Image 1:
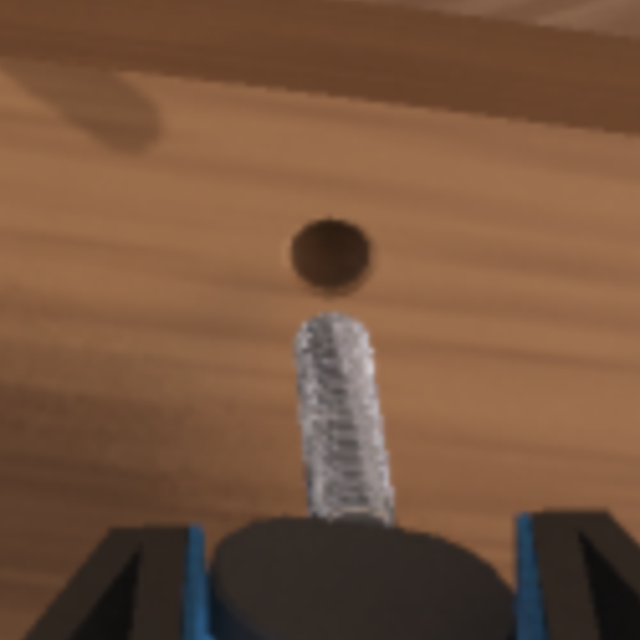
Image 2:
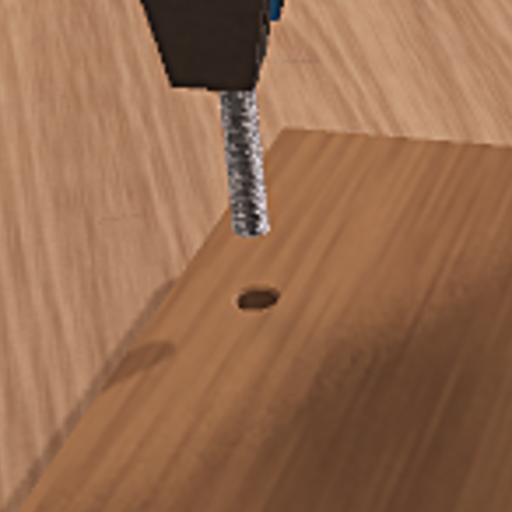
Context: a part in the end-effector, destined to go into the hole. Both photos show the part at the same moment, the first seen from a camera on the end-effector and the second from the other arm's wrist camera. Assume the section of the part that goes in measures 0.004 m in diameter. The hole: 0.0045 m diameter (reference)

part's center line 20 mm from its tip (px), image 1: [359, 577]
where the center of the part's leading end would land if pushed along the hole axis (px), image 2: [257, 297]
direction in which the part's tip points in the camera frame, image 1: [-0.10, -0.49, 0.87]

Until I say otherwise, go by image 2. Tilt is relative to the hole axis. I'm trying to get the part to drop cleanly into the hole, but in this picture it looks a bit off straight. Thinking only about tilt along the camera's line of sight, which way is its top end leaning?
Away from the camera

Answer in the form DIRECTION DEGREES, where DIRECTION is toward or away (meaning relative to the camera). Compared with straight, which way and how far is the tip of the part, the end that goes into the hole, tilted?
toward 3
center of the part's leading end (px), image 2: [250, 230]
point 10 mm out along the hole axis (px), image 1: [330, 353]
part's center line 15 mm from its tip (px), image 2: [238, 101]

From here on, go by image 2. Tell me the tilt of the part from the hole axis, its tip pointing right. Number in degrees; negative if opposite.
0
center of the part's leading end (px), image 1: [331, 342]
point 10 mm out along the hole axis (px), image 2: [247, 219]
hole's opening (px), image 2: [255, 297]
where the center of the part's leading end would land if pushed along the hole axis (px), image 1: [330, 260]
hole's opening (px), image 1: [329, 257]
